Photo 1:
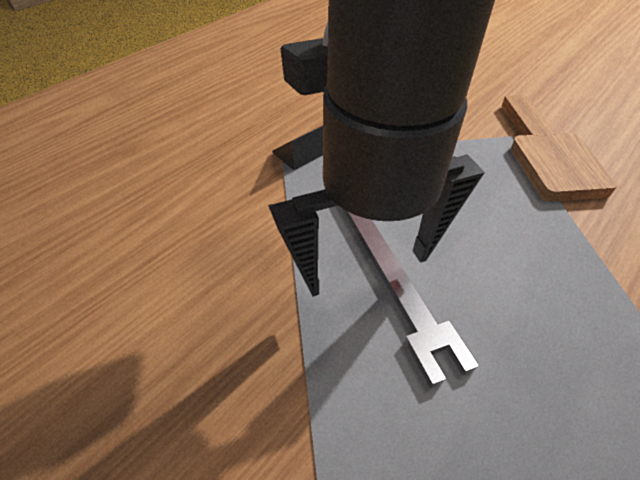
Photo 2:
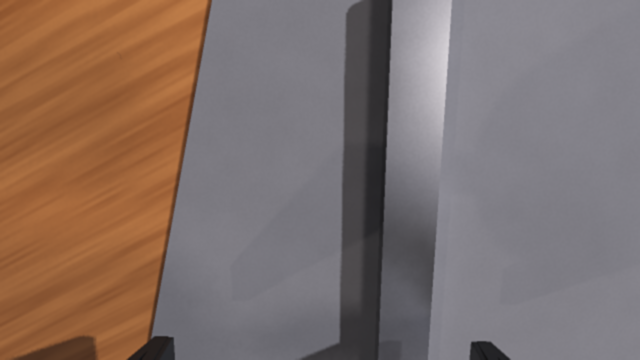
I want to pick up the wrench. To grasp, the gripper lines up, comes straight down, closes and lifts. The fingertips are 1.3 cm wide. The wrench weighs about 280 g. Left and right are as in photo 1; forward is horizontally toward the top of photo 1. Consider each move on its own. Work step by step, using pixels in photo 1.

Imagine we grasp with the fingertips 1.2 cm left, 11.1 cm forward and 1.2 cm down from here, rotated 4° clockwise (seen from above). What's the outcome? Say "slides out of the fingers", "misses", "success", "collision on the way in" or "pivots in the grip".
Open fingertips: [303, 195] and [386, 179]
Their height above the table: 1.5 cm
Way in: clear.
Between the pads: nothing. They close 0.5 cm short of it.
Answer: misses

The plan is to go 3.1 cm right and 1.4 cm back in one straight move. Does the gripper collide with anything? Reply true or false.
Path of the gripper's tip: [367, 272] to [410, 287]
Height above the table: 2.7 cm to 2.7 cm
Nothing is in the way.
Answer: false

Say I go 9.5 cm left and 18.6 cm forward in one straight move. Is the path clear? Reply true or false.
Path of the gripper's tip: [367, 272] to [266, 131]
Height above the table: 2.7 cm to 2.7 cm
After 17.2 cm, a finger hits the wedge at [318, 128].
Answer: false

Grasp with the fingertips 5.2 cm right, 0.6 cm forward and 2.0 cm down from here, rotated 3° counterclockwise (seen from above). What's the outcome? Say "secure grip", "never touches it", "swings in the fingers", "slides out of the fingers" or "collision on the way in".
Open fingertips: [382, 297] and [470, 263]
Their height above the table: 0.7 cm
Way in: clear.
The fingers overlap it by 0.3 cm from their tips.
Width at the pads: 1.8 cm
Once gripped, the pads press on it head-on.
Weight: about 280 g
Center of mass: [395, 278], 1.3 cm horizontally from the middle of where it's gripped
The pads can hold that.
Answer: secure grip

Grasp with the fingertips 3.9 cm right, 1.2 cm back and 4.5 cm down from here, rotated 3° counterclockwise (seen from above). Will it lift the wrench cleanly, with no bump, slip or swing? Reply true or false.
Open fingertips: [365, 332] and [452, 297]
Their height above the table: -1.8 cm
Way in: a finger hits the table at [463, 291].
Answer: false
